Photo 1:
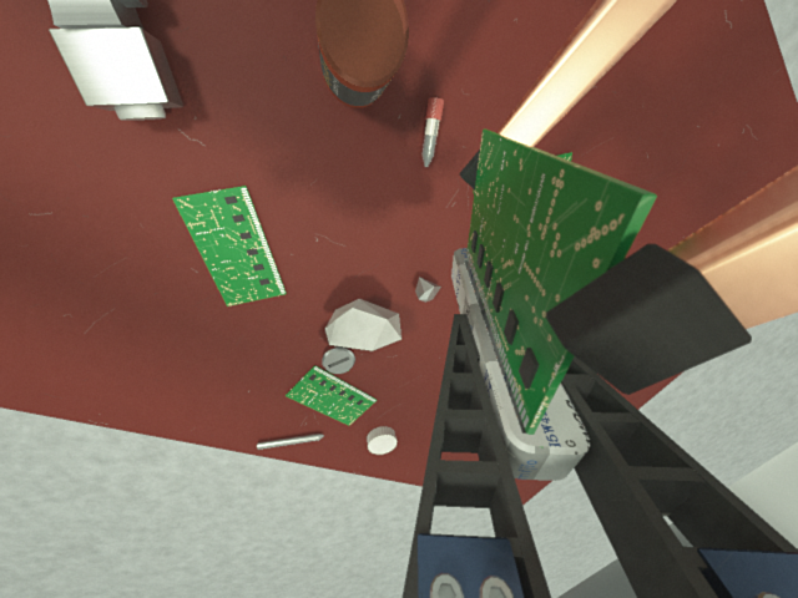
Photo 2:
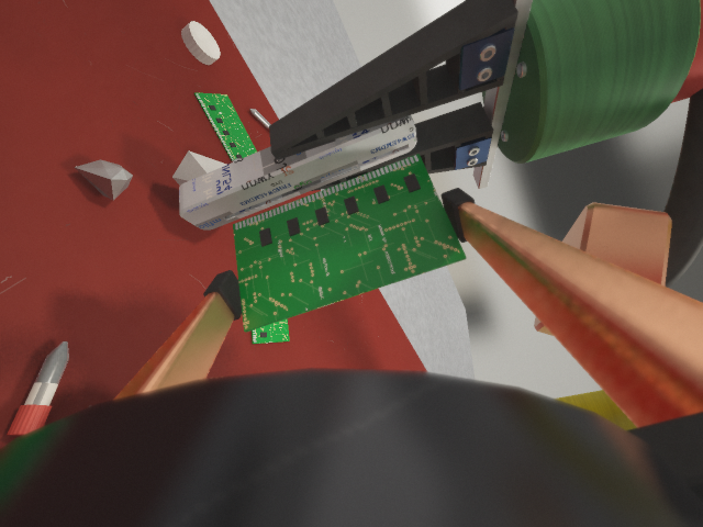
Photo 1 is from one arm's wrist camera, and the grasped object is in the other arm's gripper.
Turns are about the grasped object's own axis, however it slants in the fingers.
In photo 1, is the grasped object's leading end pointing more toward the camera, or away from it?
Away

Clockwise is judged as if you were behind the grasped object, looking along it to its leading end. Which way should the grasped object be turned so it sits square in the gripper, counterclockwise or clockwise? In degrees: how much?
0 degrees
